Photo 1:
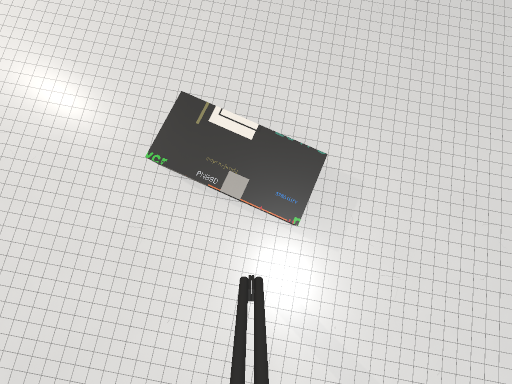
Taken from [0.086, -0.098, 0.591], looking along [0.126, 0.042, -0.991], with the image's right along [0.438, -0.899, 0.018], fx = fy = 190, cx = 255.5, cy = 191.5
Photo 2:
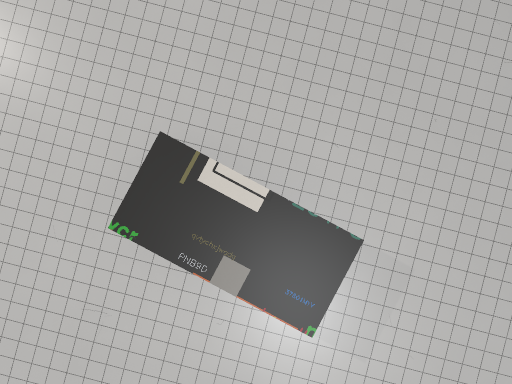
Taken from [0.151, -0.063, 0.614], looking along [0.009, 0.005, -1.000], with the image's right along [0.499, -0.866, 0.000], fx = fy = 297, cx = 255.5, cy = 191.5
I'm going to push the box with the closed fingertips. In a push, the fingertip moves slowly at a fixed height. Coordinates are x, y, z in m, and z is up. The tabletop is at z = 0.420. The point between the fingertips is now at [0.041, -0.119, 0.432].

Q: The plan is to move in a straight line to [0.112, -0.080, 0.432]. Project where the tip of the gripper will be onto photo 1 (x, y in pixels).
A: [247, 180]

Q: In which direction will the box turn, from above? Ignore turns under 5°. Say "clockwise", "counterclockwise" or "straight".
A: counterclockwise

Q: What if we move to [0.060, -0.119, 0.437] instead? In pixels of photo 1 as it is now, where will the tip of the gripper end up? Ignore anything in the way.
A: [262, 258]

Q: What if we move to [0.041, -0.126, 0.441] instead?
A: [259, 288]

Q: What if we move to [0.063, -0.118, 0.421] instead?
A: [261, 251]

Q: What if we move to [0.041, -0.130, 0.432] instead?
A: [263, 286]

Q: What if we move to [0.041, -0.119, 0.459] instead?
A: [251, 293]
